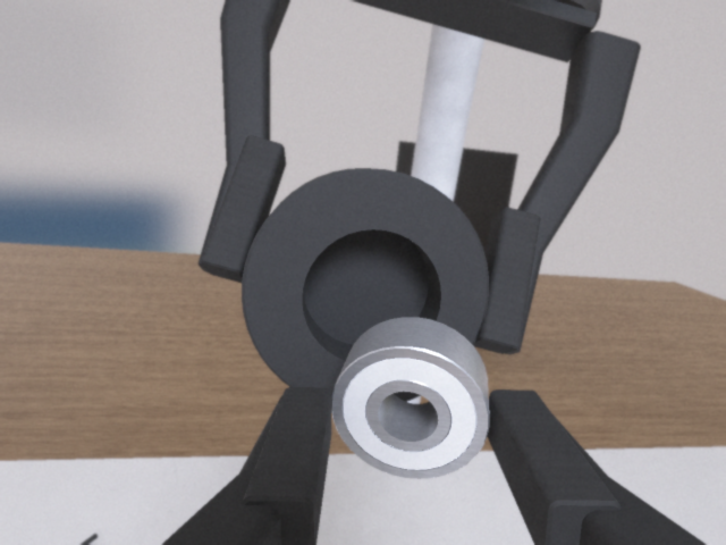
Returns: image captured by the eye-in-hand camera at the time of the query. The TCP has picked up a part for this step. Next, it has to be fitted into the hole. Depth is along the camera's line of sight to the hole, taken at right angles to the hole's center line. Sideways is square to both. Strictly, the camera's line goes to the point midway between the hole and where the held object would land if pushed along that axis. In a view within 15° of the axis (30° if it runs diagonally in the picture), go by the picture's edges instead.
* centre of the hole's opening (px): [372, 299]
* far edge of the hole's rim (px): [400, 358]
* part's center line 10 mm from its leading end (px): [409, 407]
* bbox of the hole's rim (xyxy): [302, 230, 440, 364]
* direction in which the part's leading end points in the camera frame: [0.20, -0.36, 0.91]
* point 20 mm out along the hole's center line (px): [384, 325]
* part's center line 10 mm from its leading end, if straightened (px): [424, 400]
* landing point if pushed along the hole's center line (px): [408, 367]
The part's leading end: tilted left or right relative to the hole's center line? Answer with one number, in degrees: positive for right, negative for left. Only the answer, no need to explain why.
+20
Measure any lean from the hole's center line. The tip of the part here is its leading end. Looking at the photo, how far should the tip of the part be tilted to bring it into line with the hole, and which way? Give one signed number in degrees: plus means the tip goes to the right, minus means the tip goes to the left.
-20°
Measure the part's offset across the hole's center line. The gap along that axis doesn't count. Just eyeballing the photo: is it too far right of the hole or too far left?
It's too far right.
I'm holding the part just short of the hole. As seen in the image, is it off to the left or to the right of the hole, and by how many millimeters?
To the right, 0.6 mm
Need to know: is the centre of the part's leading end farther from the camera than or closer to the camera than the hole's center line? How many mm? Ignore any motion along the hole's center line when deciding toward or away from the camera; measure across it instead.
farther, 20.1 mm
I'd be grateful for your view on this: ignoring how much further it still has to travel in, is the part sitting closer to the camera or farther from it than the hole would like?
farther
